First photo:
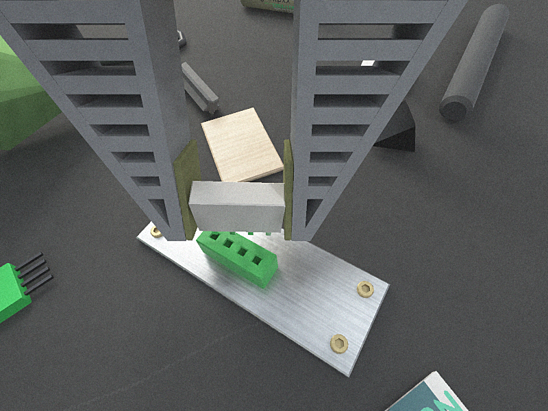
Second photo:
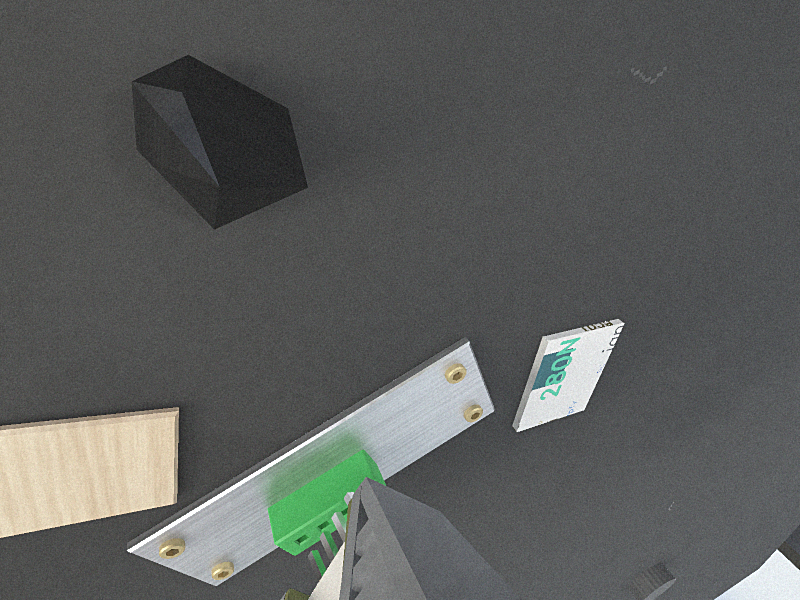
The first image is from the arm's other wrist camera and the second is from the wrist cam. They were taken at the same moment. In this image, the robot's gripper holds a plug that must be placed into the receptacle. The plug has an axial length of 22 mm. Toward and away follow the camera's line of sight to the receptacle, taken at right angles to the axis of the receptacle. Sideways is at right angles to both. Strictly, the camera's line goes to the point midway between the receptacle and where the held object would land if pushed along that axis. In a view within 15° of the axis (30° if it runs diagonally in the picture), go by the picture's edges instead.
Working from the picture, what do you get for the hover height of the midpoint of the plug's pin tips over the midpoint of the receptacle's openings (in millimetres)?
2.7 mm

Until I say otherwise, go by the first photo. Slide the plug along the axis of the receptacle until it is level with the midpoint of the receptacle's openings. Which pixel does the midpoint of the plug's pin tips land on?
(243, 236)

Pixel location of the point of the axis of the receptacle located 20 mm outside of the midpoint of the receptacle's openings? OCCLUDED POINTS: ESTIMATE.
(220, 210)

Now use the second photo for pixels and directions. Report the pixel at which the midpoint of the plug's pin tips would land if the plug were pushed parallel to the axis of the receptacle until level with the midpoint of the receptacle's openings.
(326, 512)

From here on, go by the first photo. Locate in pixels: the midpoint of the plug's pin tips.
(241, 232)

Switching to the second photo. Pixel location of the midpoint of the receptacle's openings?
(334, 519)

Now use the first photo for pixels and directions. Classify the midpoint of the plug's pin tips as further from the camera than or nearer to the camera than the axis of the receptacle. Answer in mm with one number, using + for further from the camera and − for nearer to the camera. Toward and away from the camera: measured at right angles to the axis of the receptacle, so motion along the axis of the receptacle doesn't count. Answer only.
2.3

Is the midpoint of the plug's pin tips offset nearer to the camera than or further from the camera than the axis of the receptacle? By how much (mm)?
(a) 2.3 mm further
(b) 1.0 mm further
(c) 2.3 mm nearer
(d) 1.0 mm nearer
a

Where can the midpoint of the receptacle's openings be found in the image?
(235, 247)

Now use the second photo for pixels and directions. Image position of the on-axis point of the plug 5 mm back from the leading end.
(341, 546)

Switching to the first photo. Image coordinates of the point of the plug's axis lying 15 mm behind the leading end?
(239, 208)

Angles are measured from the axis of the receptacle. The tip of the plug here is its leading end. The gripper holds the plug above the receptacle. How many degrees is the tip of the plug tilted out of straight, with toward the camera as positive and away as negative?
-7°

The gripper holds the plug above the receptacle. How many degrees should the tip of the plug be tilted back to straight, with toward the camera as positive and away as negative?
+7°

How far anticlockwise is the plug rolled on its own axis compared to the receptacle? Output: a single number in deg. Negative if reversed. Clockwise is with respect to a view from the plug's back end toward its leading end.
32

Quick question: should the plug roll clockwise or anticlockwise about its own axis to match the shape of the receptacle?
clockwise

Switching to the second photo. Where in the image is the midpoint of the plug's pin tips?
(330, 524)

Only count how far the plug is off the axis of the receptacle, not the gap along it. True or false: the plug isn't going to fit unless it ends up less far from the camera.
False

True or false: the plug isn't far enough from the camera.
True
